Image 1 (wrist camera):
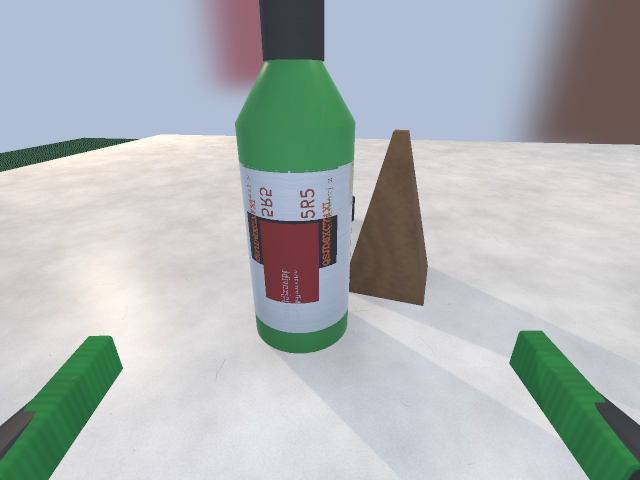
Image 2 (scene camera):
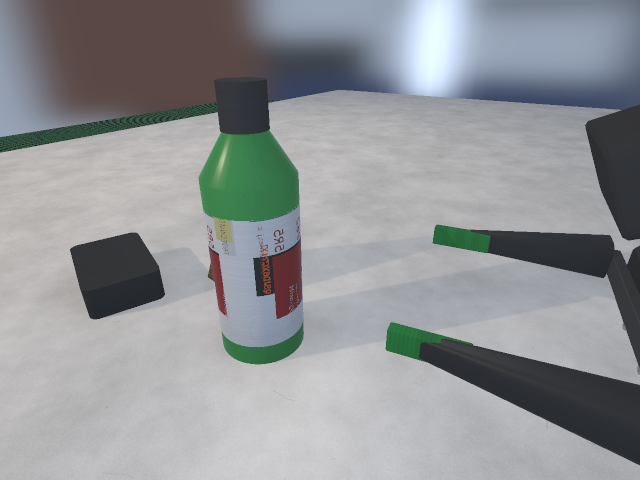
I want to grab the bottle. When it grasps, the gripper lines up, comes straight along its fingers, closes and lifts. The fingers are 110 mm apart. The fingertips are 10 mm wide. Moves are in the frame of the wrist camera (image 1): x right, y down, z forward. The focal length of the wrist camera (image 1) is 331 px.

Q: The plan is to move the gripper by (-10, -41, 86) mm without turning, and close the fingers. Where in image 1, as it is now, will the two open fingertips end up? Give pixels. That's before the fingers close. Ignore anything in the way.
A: (197, 221) and (401, 219)

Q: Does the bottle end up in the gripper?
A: Yes.
